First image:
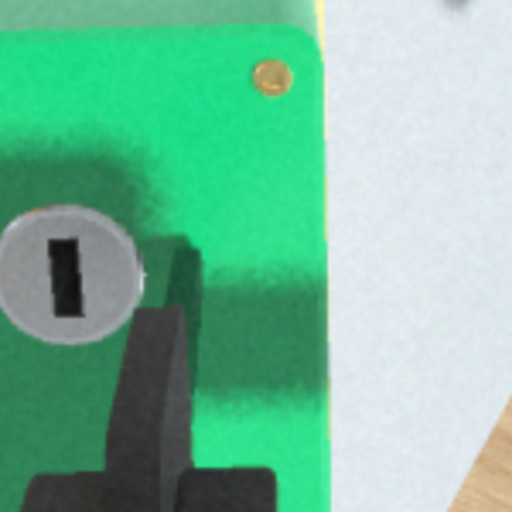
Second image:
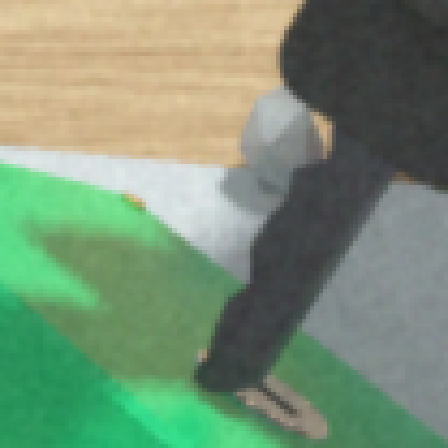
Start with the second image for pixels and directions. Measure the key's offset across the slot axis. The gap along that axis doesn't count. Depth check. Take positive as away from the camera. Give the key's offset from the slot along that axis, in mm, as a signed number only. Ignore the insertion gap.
-12.6

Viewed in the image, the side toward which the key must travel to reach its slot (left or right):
Right

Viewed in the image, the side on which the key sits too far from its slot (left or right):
Left
